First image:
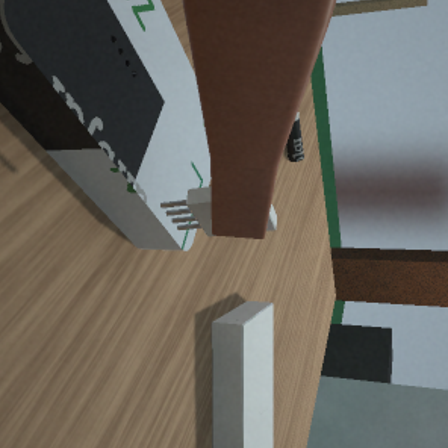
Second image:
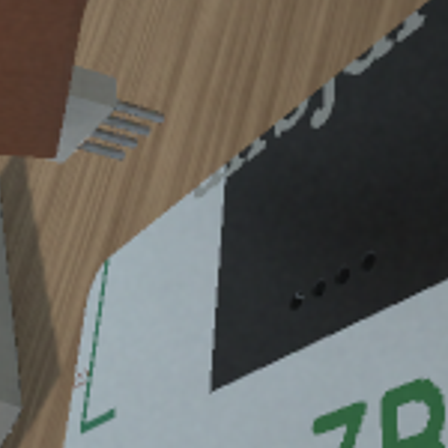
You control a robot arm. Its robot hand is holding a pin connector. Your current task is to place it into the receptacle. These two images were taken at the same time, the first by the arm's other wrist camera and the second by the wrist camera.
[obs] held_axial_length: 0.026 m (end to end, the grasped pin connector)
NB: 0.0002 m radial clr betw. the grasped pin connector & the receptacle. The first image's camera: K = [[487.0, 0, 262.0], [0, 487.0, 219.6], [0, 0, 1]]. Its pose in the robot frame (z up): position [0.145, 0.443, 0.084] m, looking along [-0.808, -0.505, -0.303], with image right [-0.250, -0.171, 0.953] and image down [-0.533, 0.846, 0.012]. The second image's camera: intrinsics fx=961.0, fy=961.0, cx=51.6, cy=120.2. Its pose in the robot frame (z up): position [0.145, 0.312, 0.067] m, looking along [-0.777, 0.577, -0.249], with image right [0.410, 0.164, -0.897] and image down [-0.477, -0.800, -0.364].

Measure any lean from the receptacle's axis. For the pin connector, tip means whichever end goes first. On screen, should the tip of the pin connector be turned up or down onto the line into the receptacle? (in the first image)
up

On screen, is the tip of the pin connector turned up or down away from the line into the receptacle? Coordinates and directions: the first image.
down

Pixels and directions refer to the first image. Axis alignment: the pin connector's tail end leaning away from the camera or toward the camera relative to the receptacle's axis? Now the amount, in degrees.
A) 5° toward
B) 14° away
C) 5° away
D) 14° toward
C

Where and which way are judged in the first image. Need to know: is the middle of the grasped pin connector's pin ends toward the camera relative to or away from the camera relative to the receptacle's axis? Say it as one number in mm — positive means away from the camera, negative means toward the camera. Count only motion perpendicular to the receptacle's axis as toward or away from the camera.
1

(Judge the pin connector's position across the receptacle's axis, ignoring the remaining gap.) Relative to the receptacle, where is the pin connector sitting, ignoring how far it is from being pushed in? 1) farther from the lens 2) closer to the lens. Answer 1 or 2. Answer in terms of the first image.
1
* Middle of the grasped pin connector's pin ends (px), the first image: [170, 217]
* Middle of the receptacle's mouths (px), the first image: [124, 57]
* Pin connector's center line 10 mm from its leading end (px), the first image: [207, 213]
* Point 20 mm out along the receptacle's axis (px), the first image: [199, 49]
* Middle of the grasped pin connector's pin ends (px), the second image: [141, 137]
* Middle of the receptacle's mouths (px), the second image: [329, 282]
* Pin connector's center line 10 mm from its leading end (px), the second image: [72, 117]
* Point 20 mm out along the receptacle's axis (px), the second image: [142, 208]
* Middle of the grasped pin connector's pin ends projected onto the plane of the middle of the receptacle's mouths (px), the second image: [198, 160]
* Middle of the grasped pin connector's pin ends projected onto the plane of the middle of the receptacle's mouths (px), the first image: [140, 216]
